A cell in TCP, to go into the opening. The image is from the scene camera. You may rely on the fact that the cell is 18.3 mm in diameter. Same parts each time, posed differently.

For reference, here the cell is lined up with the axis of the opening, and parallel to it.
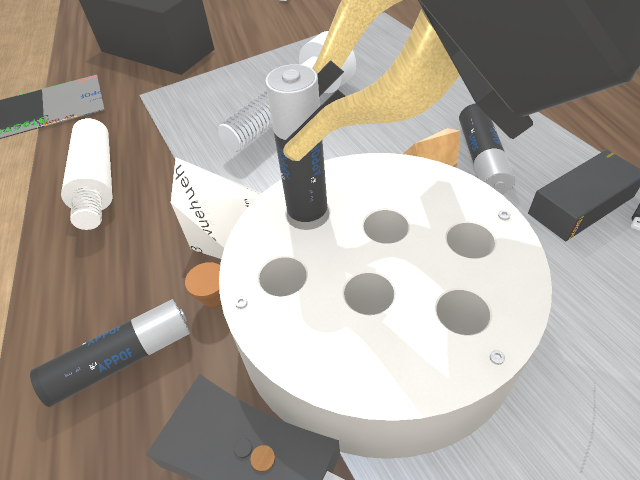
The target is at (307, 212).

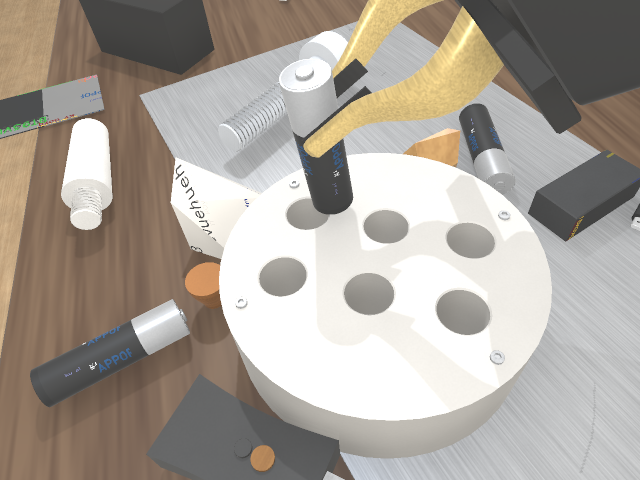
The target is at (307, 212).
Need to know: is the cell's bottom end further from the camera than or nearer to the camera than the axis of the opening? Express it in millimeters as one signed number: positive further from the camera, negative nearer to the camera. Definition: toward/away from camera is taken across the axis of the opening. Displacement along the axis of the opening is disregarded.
0.5
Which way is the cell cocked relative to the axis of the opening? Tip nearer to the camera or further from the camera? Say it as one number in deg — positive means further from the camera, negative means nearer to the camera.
4
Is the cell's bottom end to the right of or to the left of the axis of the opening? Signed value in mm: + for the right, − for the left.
11.8
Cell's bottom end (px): (332, 199)
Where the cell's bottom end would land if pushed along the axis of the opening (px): (333, 209)
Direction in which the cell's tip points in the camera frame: [0.17, 0.58, 0.79]

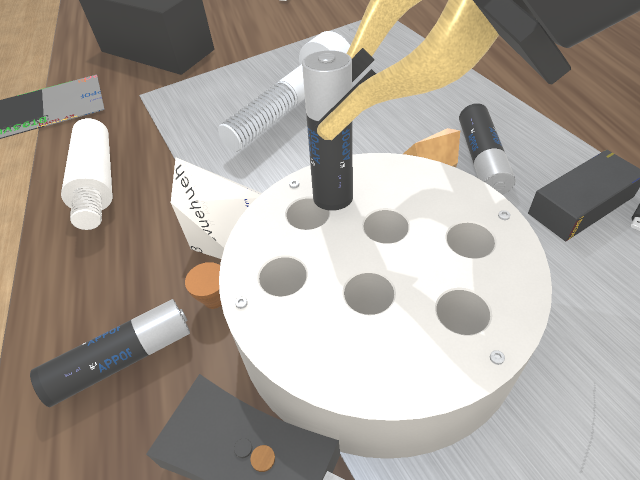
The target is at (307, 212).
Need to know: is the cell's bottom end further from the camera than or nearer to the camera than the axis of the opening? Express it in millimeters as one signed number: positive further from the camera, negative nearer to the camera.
5.9
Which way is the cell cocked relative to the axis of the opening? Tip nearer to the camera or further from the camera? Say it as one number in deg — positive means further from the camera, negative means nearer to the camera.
-6
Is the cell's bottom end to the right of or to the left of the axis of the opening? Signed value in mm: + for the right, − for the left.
12.1
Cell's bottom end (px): (333, 198)
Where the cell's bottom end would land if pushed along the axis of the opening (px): (333, 200)
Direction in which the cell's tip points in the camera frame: [0.06, 0.72, 0.69]

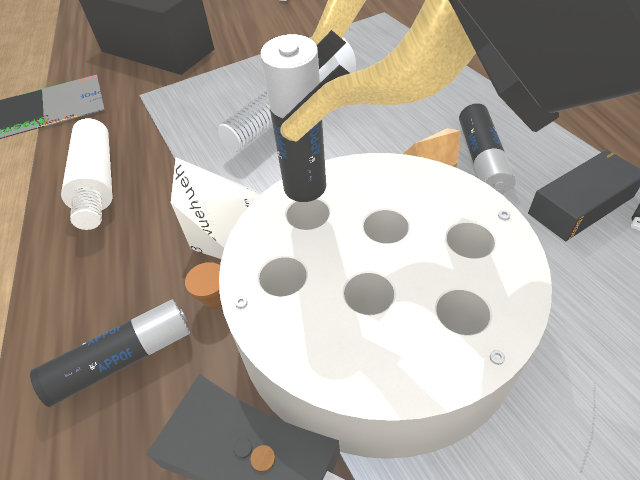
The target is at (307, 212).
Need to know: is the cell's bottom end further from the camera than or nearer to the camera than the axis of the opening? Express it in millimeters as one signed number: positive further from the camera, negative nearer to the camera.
-0.4
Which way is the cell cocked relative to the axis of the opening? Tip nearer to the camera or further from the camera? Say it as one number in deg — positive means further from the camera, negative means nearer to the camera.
5
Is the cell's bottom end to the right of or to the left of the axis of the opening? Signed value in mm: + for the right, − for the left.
0.2
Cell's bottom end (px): (305, 186)
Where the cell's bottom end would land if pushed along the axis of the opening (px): (308, 213)
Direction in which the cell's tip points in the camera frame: [0.06, 0.58, 0.81]

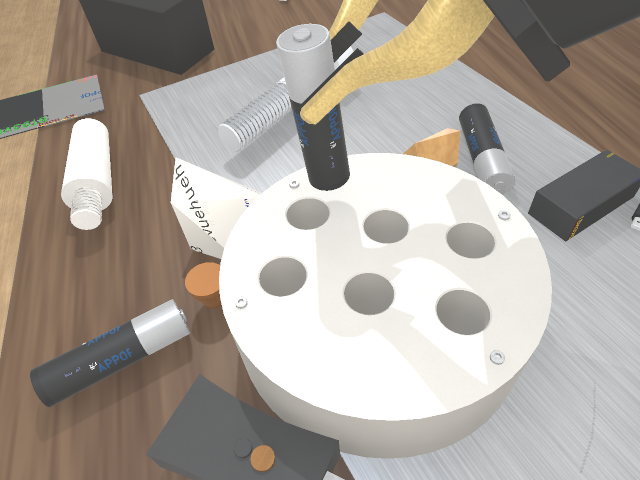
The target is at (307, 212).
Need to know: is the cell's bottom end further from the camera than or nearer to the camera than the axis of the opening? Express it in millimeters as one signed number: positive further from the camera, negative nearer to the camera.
6.8
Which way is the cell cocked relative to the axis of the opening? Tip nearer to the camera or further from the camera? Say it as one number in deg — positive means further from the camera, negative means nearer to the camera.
1
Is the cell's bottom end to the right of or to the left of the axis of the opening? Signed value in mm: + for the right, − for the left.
11.1
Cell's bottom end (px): (329, 176)
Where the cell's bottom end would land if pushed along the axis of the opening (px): (330, 199)
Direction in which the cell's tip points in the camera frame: [0.16, 0.63, 0.76]

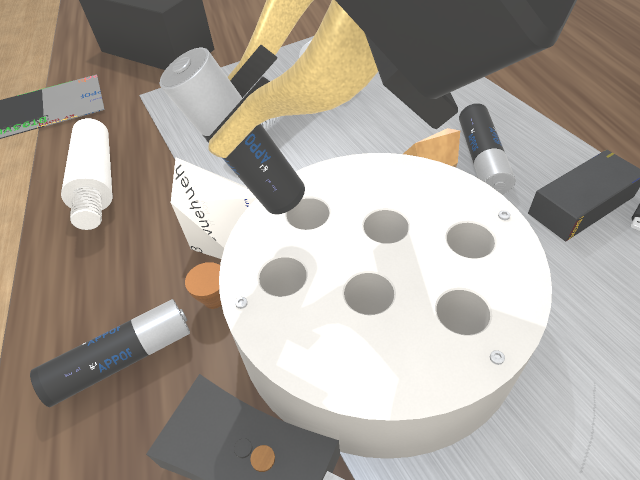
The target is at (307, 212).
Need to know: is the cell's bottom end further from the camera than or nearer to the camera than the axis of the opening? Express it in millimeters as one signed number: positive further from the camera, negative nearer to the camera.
-11.1
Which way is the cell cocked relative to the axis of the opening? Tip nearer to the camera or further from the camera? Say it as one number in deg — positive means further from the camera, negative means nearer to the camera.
0
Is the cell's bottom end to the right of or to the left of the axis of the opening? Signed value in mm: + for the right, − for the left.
-8.6
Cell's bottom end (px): (285, 196)
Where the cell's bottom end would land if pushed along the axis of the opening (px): (291, 233)
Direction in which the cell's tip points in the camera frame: [0.43, 0.55, 0.72]

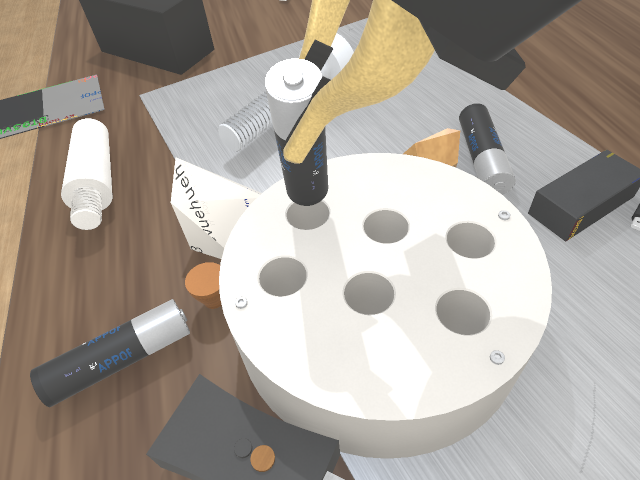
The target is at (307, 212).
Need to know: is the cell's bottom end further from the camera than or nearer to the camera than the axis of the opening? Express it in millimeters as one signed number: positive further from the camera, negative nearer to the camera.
1.4
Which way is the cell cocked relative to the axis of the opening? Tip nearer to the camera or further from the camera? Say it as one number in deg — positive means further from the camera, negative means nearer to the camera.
15
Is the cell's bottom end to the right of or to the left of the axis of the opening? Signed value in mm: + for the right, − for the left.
1.1
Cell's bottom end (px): (307, 188)
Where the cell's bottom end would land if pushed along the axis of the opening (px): (309, 210)
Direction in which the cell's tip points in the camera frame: [0.05, 0.43, 0.90]

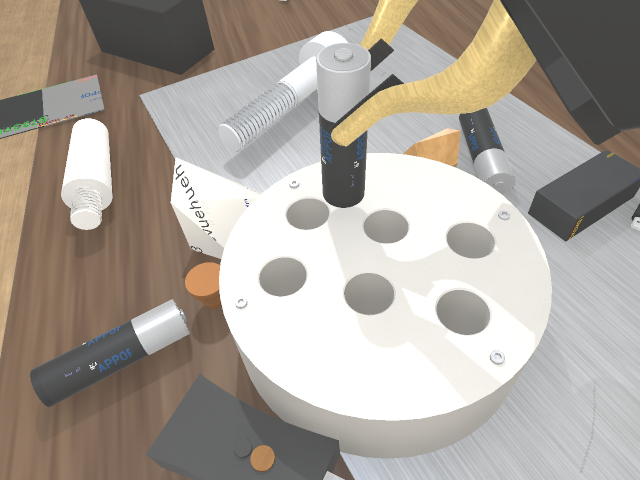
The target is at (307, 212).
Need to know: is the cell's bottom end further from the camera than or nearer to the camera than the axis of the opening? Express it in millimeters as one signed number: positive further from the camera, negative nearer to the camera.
0.3
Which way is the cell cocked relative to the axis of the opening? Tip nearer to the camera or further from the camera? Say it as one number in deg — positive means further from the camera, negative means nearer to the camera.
2
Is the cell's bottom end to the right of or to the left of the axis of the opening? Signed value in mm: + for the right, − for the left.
16.6
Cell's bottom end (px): (343, 193)
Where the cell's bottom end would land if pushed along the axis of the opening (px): (344, 209)
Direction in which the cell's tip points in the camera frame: [0.04, 0.63, 0.78]
